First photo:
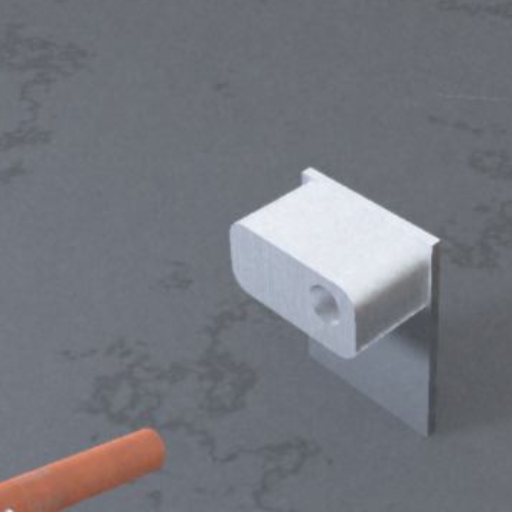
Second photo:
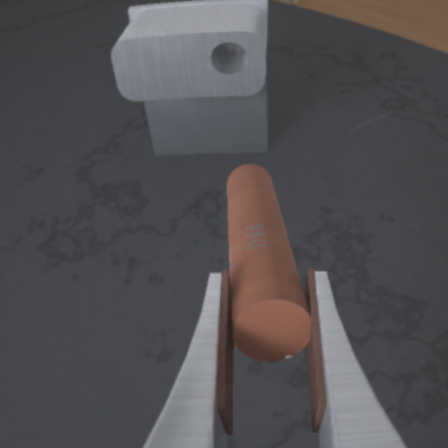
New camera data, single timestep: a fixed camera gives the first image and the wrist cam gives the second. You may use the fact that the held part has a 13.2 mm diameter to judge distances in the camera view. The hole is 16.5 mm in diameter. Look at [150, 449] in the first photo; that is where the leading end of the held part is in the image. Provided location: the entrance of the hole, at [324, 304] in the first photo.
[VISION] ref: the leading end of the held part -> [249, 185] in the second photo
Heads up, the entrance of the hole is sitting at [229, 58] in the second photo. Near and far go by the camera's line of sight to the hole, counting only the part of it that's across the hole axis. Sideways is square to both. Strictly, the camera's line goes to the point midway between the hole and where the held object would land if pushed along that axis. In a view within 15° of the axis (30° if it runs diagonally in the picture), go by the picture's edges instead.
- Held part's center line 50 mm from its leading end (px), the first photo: [18, 502]
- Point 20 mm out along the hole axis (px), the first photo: [284, 331]
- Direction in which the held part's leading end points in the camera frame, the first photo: [0.59, -0.04, 0.81]
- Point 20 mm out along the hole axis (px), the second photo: [225, 79]
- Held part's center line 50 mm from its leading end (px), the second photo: [263, 276]
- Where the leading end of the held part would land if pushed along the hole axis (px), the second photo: [254, 57]
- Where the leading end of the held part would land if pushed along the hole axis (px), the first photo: [346, 318]
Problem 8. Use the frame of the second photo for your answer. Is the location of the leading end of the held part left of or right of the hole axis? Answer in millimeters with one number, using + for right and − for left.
11
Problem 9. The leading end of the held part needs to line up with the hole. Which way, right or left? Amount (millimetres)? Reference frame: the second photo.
Left, 11 mm
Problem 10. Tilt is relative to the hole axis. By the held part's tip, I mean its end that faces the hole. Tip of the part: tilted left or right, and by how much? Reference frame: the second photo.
Left by 2°
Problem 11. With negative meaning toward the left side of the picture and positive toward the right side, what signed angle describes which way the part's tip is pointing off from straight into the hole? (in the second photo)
-2°
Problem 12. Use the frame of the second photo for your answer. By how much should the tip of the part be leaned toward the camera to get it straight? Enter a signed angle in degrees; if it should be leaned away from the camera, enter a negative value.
21°
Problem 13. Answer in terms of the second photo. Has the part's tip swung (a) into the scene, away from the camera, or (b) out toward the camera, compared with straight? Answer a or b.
a
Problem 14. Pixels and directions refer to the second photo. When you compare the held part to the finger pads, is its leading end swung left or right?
Left
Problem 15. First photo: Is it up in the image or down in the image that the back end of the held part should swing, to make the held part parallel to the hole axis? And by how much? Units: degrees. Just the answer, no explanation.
Down, 10°
